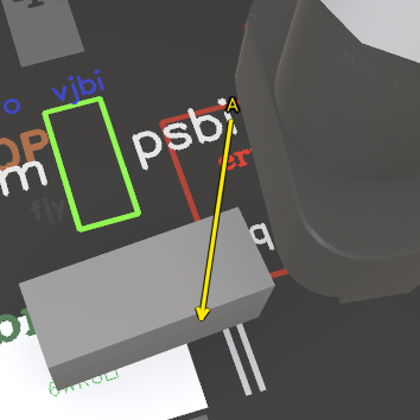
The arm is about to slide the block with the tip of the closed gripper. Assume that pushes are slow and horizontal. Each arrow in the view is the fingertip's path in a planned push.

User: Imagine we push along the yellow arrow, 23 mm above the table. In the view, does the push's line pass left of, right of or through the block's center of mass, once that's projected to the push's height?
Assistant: Right of it

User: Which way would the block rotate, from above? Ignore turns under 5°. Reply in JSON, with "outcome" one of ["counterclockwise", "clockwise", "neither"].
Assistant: {"outcome": "clockwise"}
